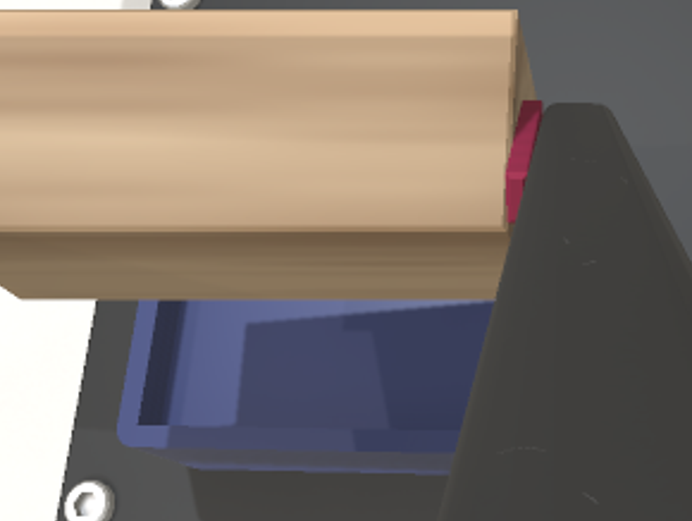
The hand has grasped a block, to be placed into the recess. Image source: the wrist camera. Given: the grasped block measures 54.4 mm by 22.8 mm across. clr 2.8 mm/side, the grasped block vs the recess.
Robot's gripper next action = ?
Tilt the block's tail end 8° left, pivoting on its leading end. Roll it 2° clockwise, as seen from its tail end. Shift the block 5.4 mm down in the image. Then guide it straight in.
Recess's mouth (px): (375, 316)
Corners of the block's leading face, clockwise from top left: (60, 107), (533, 107), (526, 297), (27, 297)
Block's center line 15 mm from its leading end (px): (252, 151)
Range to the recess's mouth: 20.2 cm
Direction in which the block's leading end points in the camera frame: [0.00, 0.40, 0.92]
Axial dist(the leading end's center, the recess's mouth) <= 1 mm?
No
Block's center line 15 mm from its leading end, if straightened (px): (231, 155)
